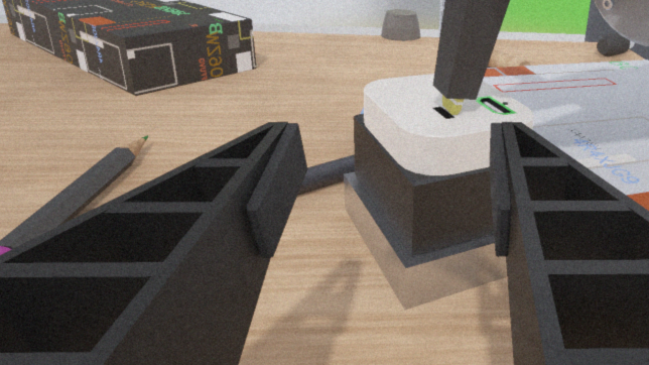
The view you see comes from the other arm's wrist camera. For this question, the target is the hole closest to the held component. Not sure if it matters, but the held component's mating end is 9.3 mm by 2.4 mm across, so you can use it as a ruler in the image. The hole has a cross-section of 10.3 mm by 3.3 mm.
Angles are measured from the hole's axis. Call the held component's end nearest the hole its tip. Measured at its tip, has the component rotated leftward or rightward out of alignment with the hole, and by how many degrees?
Leftward, 10°

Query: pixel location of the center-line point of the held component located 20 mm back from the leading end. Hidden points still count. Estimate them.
(464, 48)

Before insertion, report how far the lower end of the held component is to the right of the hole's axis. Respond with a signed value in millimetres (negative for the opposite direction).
2

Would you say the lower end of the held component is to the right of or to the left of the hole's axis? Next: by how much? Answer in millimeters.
2 mm right

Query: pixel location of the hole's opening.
(443, 112)

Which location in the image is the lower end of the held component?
(449, 110)

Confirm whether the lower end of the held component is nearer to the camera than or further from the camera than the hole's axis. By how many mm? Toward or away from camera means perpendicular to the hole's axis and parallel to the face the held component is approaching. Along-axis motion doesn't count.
1 mm further

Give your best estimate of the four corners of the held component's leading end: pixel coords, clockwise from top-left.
(442, 105), (447, 105), (457, 115), (452, 115)

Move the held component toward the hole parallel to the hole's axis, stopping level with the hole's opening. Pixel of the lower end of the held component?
(449, 111)

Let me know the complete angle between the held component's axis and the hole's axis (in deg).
10
